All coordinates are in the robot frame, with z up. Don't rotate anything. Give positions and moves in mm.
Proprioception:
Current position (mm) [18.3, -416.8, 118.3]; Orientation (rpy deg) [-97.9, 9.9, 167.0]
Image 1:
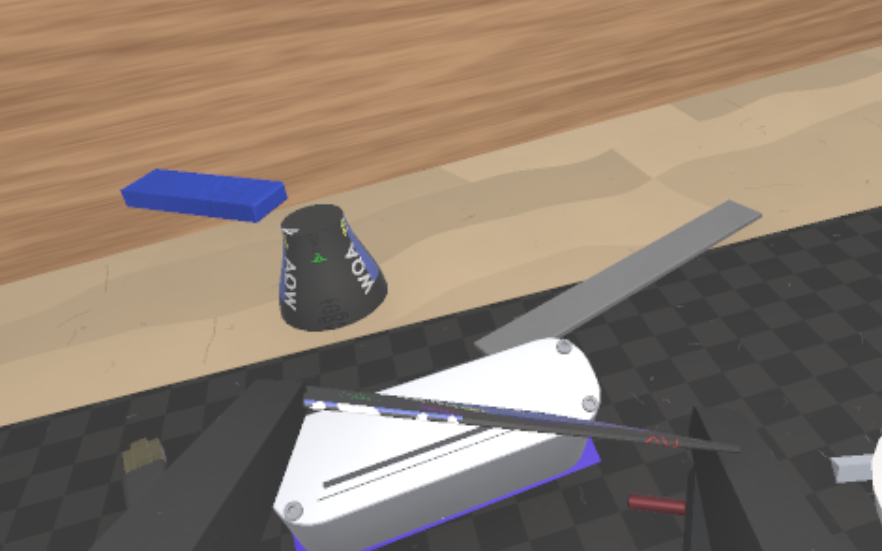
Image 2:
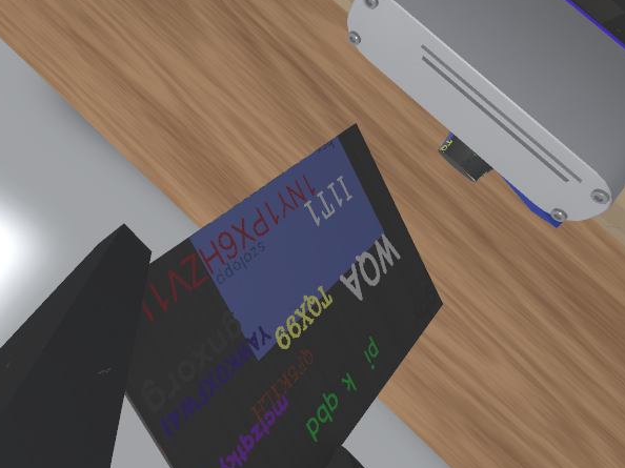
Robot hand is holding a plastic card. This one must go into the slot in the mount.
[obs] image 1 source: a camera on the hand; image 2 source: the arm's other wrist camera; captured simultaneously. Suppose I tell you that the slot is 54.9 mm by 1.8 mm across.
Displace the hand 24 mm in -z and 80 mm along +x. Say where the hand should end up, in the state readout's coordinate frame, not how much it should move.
[98.3, -416.8, 94.3]
